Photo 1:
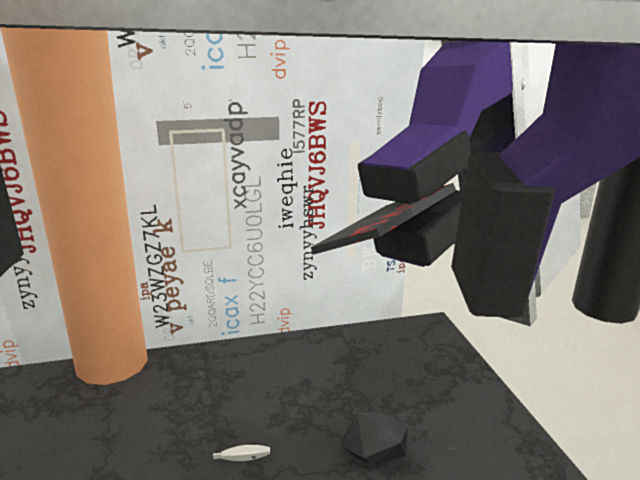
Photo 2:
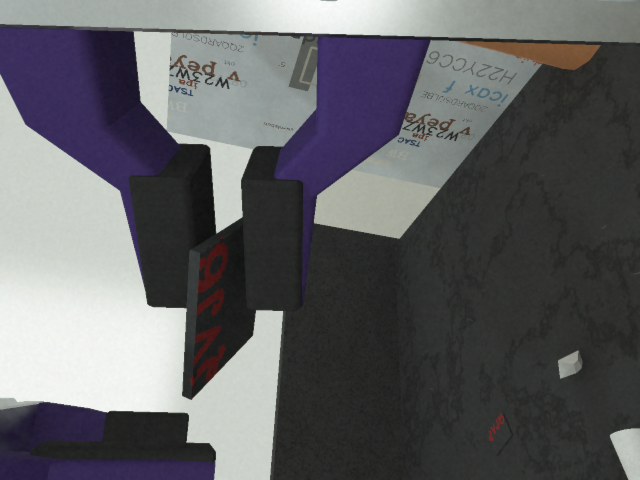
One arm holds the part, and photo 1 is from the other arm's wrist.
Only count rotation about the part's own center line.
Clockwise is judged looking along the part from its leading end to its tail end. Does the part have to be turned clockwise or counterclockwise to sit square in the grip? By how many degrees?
22.1° clockwise
